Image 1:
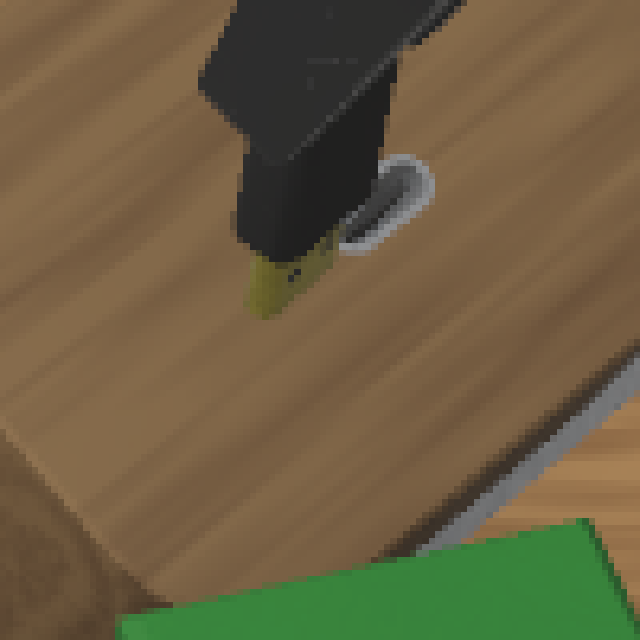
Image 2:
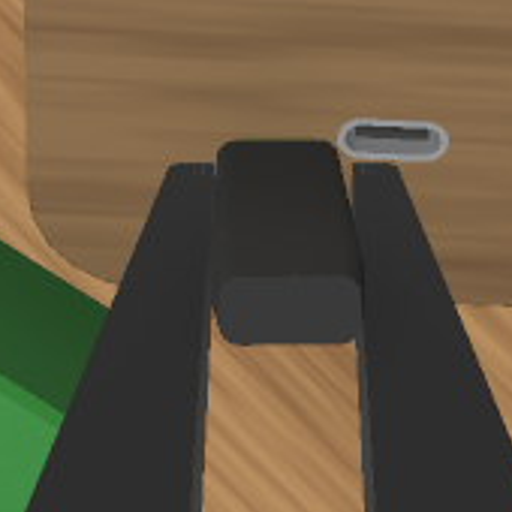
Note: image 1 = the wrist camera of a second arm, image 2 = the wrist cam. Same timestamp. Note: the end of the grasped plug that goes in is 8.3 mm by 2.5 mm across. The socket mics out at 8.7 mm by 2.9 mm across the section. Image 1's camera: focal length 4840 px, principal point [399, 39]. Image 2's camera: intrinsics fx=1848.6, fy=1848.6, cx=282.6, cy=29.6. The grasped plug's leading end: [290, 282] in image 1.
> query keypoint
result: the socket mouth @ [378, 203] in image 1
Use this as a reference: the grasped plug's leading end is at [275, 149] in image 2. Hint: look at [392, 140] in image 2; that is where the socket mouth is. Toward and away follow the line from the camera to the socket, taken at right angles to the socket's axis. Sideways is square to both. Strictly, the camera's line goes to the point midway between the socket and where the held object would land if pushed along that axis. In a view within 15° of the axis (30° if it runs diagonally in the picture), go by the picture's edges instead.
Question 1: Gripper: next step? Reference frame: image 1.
Swing the grasped plug's rear end 20 degrees right and 4 degrees closer to the camera, pivoting on its tip. Twist it 3 degrees clockwise, as seen from its rear end. Move the grasped plug 1.0 mm right and 10.6 mm farther from the camera. Then slide it straight in.
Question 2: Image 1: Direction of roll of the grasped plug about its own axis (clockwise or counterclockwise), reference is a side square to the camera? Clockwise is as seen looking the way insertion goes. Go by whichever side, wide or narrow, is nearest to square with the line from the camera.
Clockwise
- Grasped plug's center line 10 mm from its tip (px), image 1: [308, 181]
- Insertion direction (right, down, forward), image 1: [-0.39, 0.46, 0.80]
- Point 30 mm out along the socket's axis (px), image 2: [413, 353]
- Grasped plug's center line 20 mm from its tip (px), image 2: [280, 206]
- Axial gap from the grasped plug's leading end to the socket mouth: 1.5 mm
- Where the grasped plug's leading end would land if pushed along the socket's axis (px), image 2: [275, 140]
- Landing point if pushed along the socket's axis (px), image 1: [281, 292]
